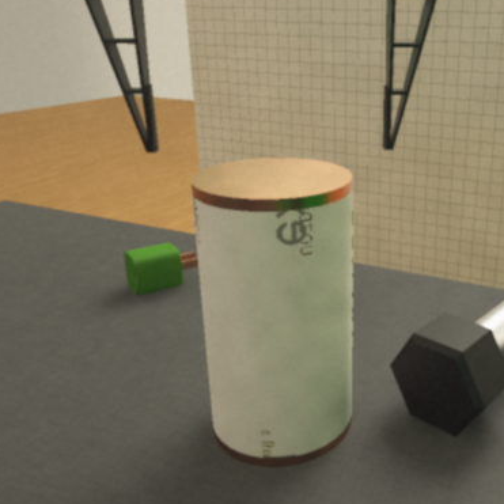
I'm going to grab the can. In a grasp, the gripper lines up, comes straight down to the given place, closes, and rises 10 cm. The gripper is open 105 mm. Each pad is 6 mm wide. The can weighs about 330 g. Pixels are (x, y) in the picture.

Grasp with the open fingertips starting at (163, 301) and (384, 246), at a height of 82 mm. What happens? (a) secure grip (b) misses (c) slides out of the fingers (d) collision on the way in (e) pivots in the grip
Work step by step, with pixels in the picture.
Way in: clear.
The fingers overlap it by 40 mm from their tips.
Width at the pads: 64 mm
Once gripped, the pads press on it about 10° from head-on.
Weight: about 330 g
Center of mass: (279, 306), 8 mm horizontally from the middle of where it's gripped
The pads can hold that.
Answer: a
